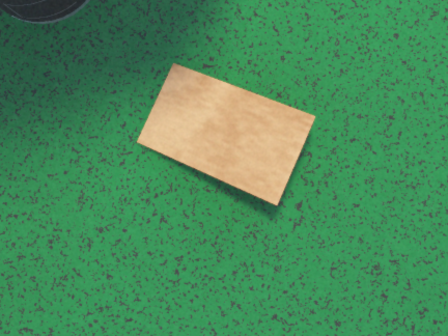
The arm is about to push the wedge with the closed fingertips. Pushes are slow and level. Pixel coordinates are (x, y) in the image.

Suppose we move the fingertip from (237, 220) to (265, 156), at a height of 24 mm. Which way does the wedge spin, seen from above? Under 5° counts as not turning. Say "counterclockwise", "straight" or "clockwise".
counterclockwise
